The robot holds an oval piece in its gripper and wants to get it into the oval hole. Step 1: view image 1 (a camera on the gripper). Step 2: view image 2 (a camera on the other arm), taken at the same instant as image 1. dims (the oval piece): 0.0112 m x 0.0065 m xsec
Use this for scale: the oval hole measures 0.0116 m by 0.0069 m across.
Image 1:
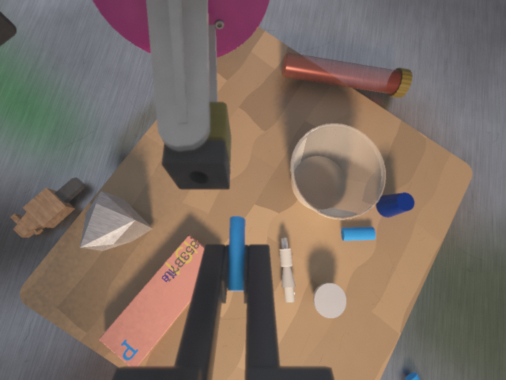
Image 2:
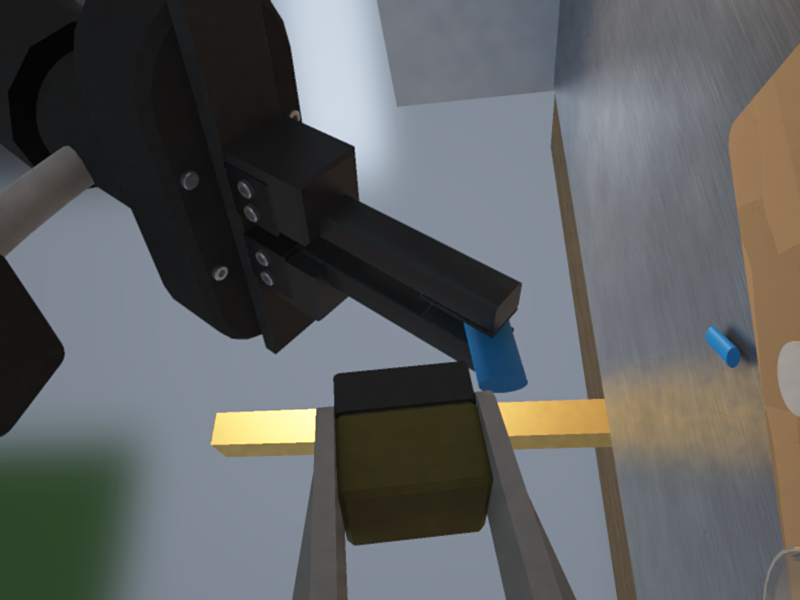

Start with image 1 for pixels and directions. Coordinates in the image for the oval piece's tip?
(237,219)

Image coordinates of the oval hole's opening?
(199,177)

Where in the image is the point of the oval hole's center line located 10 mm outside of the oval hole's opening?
(197,204)

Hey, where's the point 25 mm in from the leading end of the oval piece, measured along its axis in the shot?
(236,281)

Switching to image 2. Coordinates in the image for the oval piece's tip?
(503,384)

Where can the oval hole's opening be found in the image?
(401,398)

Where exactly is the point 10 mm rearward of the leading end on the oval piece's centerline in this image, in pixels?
(493,349)

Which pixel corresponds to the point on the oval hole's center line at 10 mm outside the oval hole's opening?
(396,357)

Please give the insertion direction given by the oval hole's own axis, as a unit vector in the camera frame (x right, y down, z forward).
[0.11, 0.73, -0.68]

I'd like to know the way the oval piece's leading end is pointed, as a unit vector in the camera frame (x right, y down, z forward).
[0.11, 0.73, -0.68]

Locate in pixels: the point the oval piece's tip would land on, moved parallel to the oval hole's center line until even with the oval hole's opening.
(513,421)

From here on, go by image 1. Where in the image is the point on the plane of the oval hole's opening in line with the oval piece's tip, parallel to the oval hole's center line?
(238,198)

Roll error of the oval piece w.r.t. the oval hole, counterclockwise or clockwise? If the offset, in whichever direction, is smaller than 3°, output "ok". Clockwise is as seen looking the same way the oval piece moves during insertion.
Counterclockwise

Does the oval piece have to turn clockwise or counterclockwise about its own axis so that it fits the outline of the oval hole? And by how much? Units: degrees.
Clockwise, 6°

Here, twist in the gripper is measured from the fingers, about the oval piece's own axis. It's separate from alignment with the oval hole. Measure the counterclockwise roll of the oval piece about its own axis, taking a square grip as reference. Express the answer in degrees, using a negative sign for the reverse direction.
+6

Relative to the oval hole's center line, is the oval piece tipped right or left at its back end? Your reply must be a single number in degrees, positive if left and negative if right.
0

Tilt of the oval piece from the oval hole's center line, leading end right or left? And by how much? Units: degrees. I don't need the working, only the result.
0°

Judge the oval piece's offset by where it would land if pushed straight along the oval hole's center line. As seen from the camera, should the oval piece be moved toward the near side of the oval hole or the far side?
near

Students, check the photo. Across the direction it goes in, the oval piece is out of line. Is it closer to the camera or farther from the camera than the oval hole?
Farther
